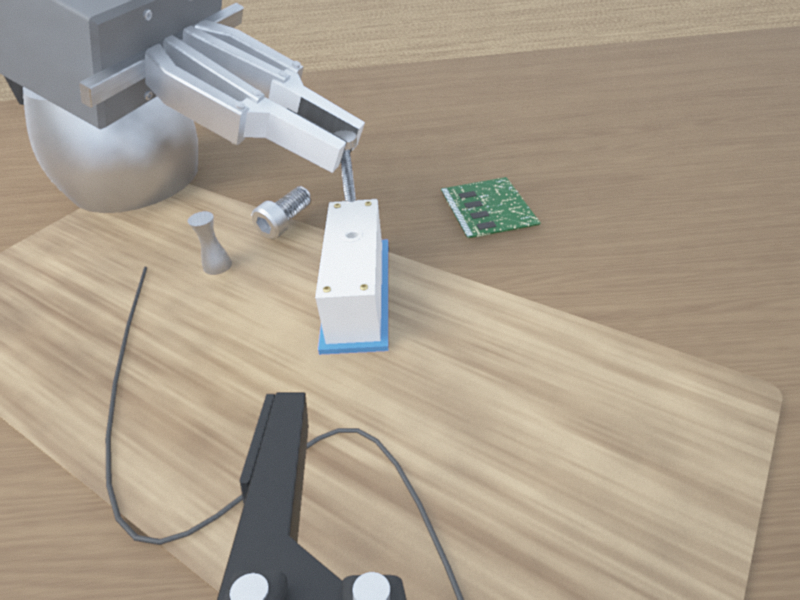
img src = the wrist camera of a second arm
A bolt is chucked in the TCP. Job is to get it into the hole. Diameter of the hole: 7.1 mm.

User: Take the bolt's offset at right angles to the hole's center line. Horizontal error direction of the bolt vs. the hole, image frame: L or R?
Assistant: R
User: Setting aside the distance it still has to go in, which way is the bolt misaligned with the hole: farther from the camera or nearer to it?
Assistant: Farther
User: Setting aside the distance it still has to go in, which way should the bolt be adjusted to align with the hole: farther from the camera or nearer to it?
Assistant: Nearer
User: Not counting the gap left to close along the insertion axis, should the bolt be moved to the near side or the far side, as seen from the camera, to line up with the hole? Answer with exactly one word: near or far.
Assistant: near
